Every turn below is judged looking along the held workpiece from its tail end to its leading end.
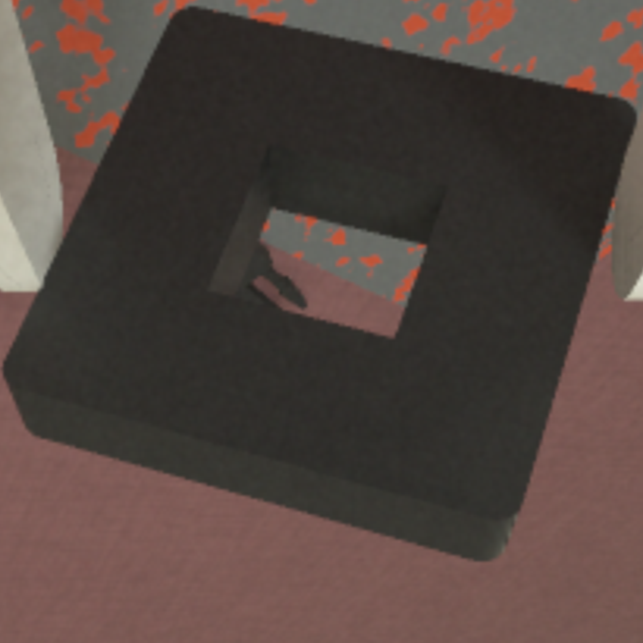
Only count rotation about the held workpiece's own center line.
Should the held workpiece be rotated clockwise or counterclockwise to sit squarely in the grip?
Counterclockwise
